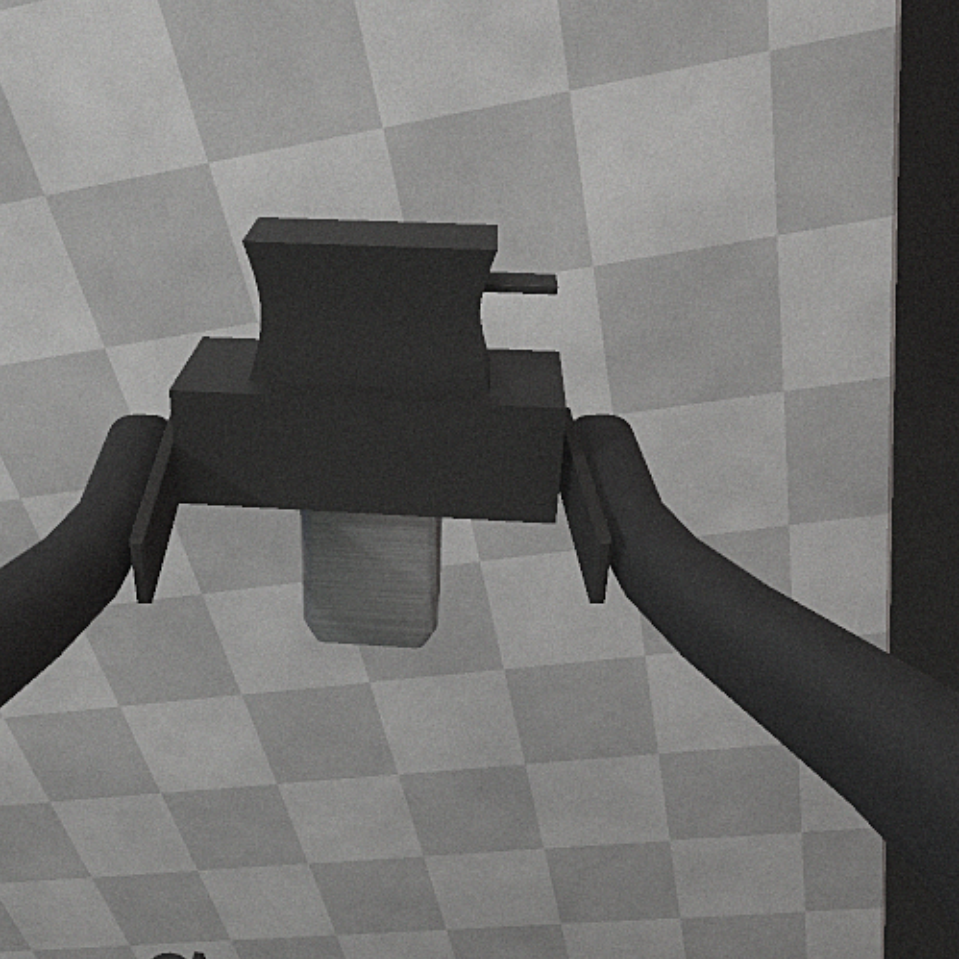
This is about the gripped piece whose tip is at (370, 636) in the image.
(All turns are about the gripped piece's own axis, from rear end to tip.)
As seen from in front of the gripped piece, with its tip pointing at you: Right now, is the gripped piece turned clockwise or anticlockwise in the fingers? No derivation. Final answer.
Anticlockwise
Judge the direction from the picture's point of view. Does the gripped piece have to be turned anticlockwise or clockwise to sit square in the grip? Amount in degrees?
6° anticlockwise
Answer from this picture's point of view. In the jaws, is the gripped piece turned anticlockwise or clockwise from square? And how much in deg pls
6° clockwise
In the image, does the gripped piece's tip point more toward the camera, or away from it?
Away
